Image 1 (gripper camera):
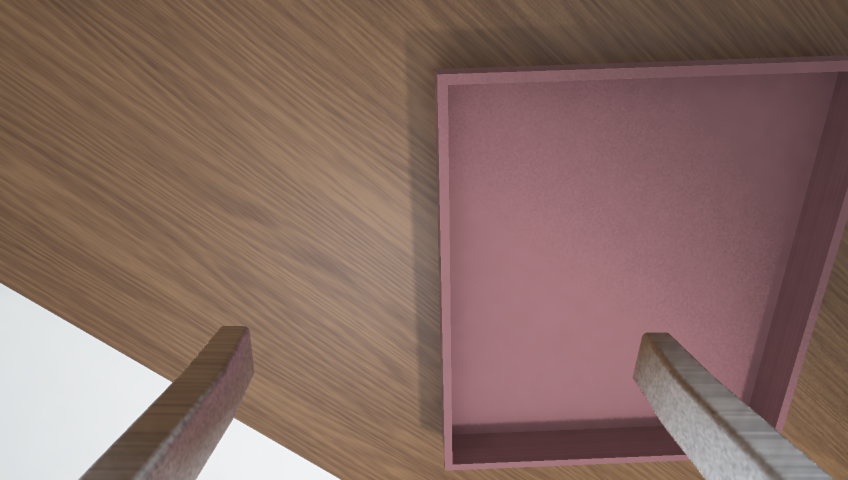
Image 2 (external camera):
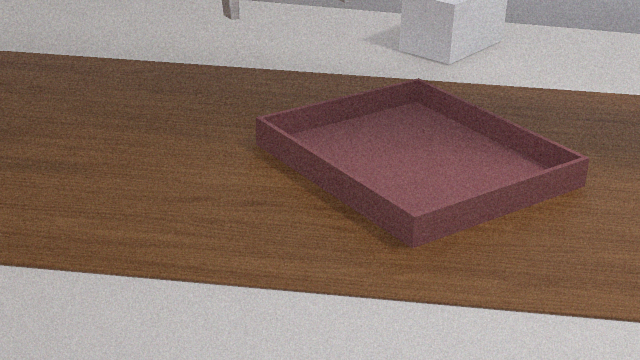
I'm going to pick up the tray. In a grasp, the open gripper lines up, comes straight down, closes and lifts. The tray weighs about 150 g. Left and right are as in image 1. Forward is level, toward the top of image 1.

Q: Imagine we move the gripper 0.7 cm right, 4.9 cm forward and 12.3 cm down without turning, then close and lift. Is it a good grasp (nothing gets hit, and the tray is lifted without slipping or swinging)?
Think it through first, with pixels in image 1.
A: Open fingertips: (339, 74) and (552, 81)
Their height above the table: 0.7 cm
Way in: a finger hits the tray at (581, 80).
Answer: No

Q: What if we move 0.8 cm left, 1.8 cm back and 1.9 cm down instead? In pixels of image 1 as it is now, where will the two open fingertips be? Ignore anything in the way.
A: (250, 366) and (570, 370)

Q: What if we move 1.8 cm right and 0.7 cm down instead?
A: (334, 333) and (697, 339)

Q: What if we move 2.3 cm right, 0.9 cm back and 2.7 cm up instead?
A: (343, 473) and (806, 475)

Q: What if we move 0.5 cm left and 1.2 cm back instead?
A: (236, 393) and (607, 397)
